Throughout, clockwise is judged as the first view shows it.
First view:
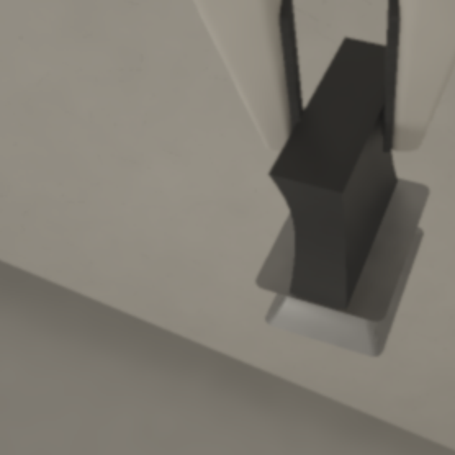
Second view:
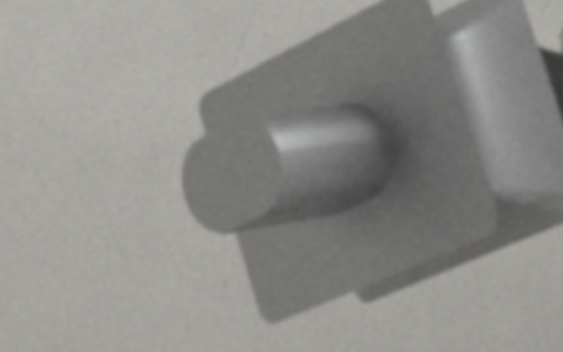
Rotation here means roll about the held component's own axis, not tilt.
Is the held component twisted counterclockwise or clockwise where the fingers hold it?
clockwise
